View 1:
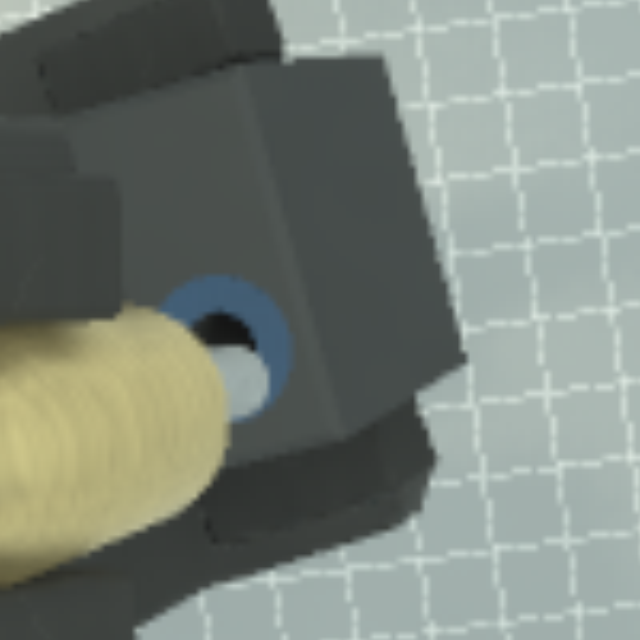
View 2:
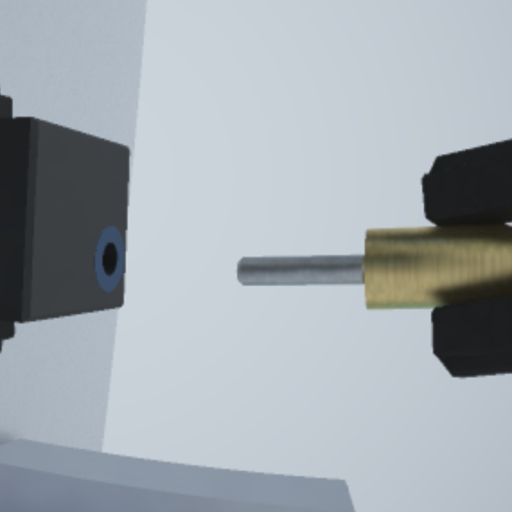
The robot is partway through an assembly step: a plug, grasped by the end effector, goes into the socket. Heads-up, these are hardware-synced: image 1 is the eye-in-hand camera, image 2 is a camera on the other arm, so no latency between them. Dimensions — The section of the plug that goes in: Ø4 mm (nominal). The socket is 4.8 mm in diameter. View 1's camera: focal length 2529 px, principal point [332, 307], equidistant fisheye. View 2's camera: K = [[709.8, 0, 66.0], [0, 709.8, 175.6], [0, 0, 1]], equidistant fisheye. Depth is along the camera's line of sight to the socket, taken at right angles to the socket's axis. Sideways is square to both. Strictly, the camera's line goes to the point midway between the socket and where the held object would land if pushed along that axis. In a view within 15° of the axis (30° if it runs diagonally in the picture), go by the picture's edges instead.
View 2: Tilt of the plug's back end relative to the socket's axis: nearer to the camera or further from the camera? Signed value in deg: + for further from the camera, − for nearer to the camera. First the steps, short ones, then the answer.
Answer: If it were straight, the plug would be seen about 74° from end-on
It's seen about 75° from end-on
Its back end leans 75 - 74 = 1° further from the camera, so its leading end points nearer to the camera
=> 1

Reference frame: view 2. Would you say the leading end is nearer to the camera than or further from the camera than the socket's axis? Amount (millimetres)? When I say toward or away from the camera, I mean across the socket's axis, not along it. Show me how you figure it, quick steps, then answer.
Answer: View 2: leading end at [239, 271], socket at [109, 258]
View 1: leading end at [237, 380], socket at [220, 349]
Let g be the gap along the axis, d the offset away from view 2's camera, and s the offset downward in view 2
s ≈ 0.8 mm
In view 2 it looks 18.2 mm out along the axis: 0.9 g + 0.44 d = 18.2
In view 1 it looks -0.2 mm out along the axis: 0.34 g - 0.93 d + 0.16 s = -0.2
Solving: g = 17.0 mm, d = 6.6 mm
=> 6.6 mm further
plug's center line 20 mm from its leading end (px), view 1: [108, 419]
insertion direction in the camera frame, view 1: [0.27, -0.11, 0.96]
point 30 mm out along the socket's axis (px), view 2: [323, 268]
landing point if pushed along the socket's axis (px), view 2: [128, 265]
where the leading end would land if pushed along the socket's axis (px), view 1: [321, 341]

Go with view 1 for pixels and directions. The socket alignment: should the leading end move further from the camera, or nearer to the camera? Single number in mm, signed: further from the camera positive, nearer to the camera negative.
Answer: 6.2

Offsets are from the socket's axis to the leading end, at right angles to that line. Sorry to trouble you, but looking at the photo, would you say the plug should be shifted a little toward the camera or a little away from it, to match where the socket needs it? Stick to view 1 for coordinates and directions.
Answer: away
